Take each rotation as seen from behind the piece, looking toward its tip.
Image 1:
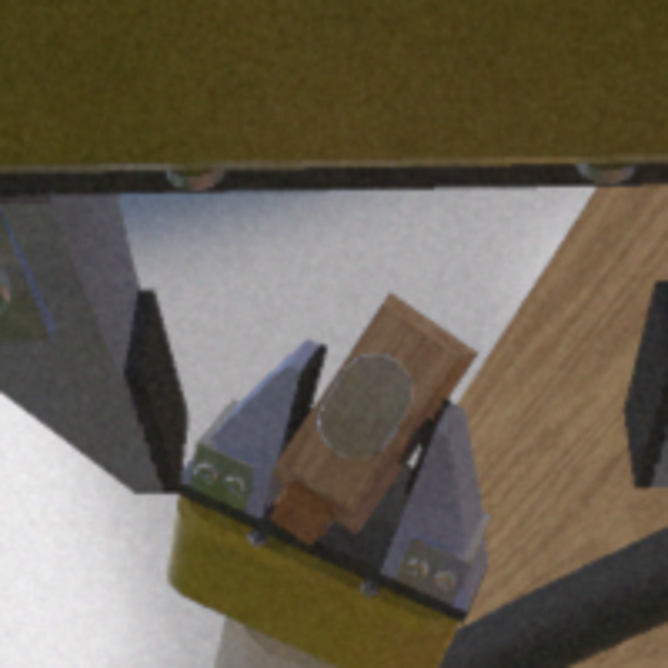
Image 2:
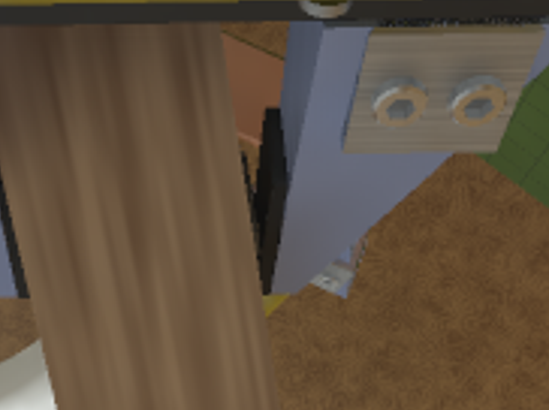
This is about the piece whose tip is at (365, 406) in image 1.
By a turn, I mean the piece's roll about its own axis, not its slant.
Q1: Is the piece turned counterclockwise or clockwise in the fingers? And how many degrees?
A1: 10 degrees counterclockwise
